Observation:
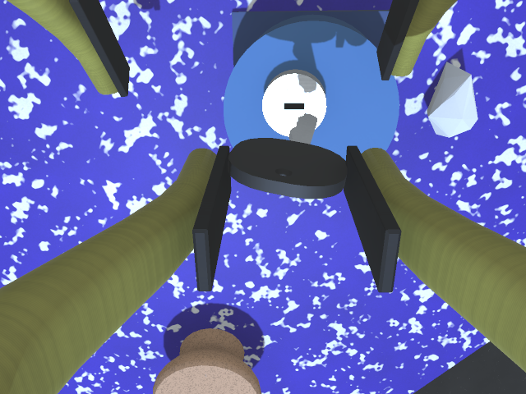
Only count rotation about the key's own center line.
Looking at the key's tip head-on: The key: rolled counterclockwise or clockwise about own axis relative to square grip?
counterclockwise
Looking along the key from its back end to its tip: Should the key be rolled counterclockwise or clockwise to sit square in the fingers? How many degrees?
8 degrees counterclockwise
